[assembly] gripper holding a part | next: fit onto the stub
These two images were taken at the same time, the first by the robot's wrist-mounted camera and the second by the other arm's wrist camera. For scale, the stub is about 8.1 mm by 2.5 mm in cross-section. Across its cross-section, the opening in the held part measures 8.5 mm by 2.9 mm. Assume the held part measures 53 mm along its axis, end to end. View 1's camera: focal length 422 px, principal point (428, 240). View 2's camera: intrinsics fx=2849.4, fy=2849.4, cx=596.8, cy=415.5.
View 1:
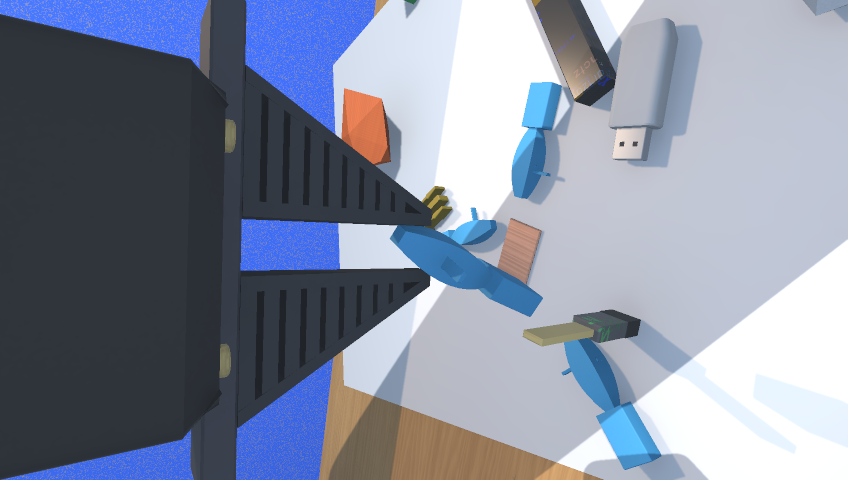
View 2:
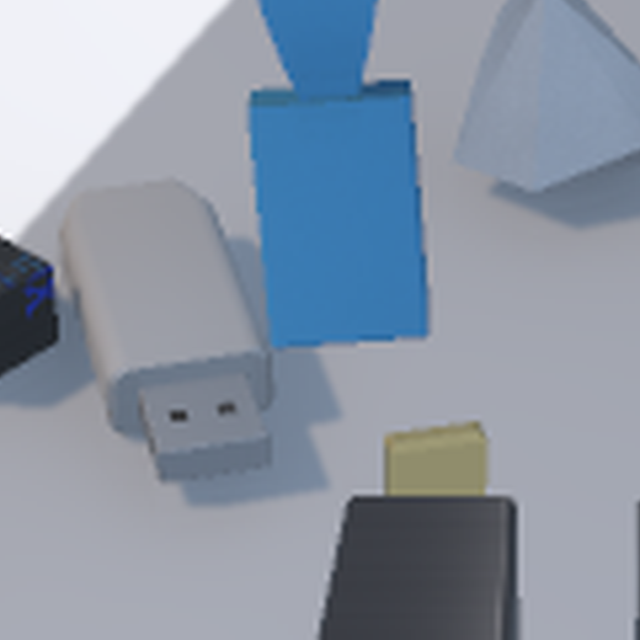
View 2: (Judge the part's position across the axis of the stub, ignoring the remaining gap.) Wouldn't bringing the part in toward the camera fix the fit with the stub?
Yes

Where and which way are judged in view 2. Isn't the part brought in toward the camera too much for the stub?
No

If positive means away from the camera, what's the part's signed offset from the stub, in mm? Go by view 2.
+11.2 mm

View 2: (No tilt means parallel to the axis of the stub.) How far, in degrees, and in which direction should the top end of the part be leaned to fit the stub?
5° to the right

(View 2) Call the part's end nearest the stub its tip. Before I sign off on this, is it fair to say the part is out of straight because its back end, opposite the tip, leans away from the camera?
Yes

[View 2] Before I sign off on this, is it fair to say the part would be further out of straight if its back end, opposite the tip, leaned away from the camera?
Yes

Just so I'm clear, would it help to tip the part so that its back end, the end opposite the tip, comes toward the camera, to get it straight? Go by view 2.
Yes

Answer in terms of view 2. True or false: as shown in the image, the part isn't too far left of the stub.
False

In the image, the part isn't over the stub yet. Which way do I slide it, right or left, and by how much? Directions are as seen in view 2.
Right, 6.8 mm

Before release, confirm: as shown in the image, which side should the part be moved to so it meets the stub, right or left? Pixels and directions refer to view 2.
Right
